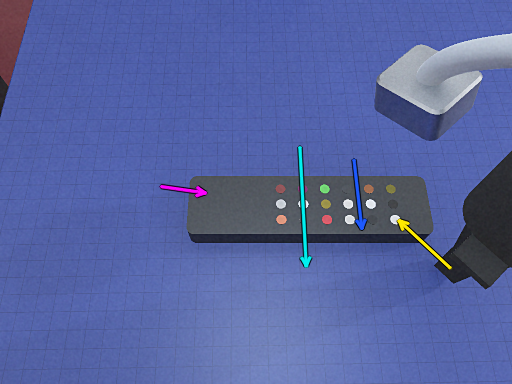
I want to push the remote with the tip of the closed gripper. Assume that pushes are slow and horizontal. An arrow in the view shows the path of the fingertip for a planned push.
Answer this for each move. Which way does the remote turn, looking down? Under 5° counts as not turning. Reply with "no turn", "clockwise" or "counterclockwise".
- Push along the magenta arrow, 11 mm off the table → no turn
